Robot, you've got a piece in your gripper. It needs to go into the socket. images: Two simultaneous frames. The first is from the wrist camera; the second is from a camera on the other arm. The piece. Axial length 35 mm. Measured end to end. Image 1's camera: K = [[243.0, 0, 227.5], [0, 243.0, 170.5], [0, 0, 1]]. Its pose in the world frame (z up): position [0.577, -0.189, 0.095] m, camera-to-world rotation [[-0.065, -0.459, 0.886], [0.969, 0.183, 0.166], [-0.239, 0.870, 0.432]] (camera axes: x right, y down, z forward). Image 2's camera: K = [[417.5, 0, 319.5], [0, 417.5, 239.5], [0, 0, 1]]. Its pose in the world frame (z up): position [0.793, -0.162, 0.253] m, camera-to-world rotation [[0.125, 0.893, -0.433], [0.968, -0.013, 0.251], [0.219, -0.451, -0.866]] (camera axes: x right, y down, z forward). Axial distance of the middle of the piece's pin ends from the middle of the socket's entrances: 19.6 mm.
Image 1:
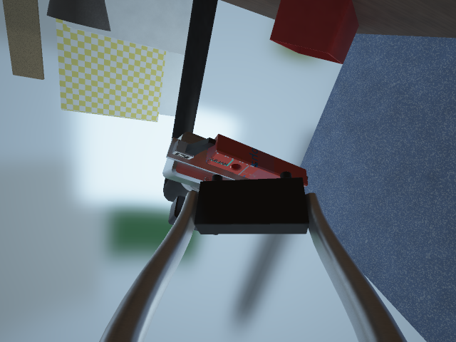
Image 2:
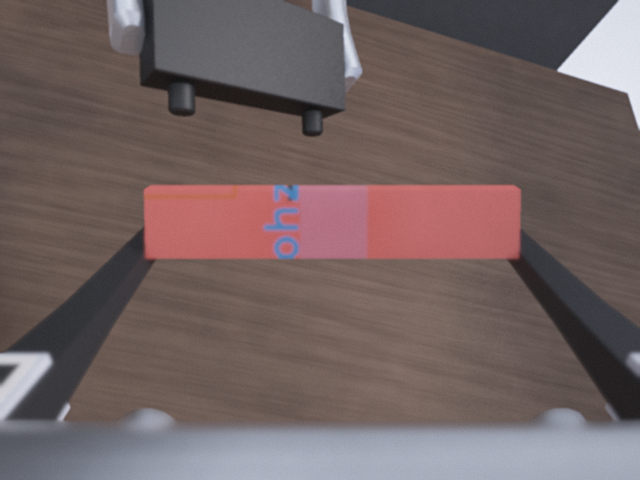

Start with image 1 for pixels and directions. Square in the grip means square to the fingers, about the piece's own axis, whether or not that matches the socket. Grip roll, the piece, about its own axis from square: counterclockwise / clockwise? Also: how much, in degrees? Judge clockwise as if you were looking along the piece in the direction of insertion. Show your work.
Across its leading end, its midline runs from (212, 177) to (291, 173)
Square in the fingers, that would run from (212, 175) to (290, 175)
So it's rolled about 5° counterclockwise
=> Counterclockwise, 5°
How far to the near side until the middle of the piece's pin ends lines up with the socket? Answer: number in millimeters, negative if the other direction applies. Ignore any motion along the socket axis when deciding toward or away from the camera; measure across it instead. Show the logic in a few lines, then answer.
Image 1: leading end at (250, 175), socket at (259, 175)
Image 2: leading end at (254, 125), socket at (333, 187)
Let g be the gap along the axis, d the offset away from image 1's camera, and s the offset to the right in image 1
s ≈ -6.1 mm
In image 1 it looks -0.4 mm out along the axis: 0.84 g + 0.54 d + 0.01 s = -0.4
In image 2 it looks -23.1 mm across the axis (right is positive): 0.59 d + 0.81 s = -23.1
Solving: g = 19.4 mm, d = -30.8 mm
=> -30.8
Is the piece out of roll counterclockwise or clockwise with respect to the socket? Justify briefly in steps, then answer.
Across its leading end, its midline runs from (212, 177) to (291, 173)
Matched to the socket, that would run from (215, 162) to (282, 187)
So it's rolled about 38° counterclockwise
=> Counterclockwise
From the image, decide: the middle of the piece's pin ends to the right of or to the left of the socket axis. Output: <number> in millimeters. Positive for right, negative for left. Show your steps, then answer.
Leading end at (250, 175), socket at (259, 175)
Gap along the axis ≈ 19.6 mm
Pushed straight in, it lands at (251, 150)
Its miss has a component of 8.6 px left
Scale that way ≈ 1.41 px/mm
Offset = 8.6 / 1.41 = 6.1 mm
=> -6.1
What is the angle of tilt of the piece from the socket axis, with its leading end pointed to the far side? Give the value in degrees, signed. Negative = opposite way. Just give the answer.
+3
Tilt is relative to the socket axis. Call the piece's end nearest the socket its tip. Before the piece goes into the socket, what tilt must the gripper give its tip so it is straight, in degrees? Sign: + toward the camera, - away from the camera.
+3°
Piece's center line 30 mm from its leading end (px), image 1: (250, 220)
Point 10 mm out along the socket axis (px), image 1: (259, 187)
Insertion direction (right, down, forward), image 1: [0.06, -0.83, 0.56]
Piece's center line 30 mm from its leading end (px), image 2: (251, 21)
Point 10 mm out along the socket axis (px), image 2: (333, 145)
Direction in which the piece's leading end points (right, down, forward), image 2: [0.02, 1.00, 0.01]
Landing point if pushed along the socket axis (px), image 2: (254, 193)
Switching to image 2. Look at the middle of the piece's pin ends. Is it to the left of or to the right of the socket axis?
Left
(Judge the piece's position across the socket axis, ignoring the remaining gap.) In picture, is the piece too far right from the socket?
No
